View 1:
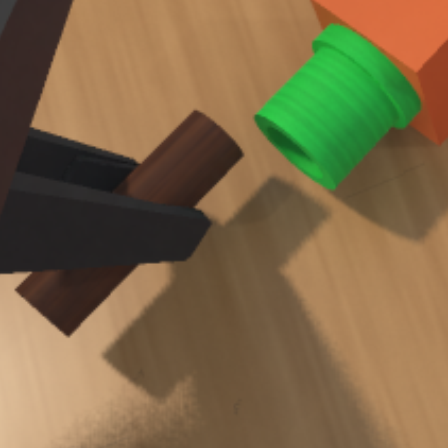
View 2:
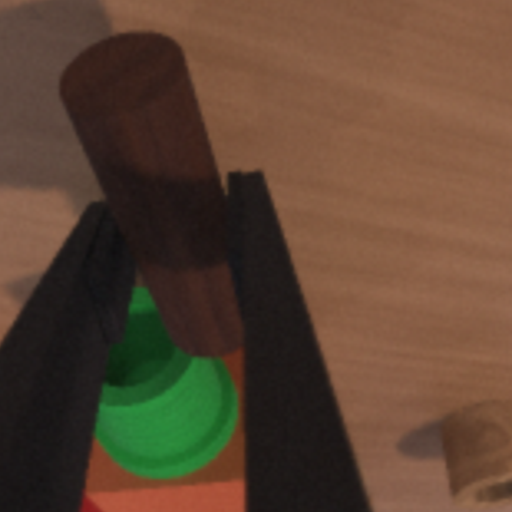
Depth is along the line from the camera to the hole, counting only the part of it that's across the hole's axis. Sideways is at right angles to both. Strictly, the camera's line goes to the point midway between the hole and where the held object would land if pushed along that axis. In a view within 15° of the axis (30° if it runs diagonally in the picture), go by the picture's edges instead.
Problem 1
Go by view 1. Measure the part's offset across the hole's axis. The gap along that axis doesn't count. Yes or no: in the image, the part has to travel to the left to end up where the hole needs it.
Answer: No
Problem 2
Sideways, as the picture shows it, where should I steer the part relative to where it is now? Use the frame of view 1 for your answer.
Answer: Further right
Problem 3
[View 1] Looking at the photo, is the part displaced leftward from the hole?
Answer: Yes
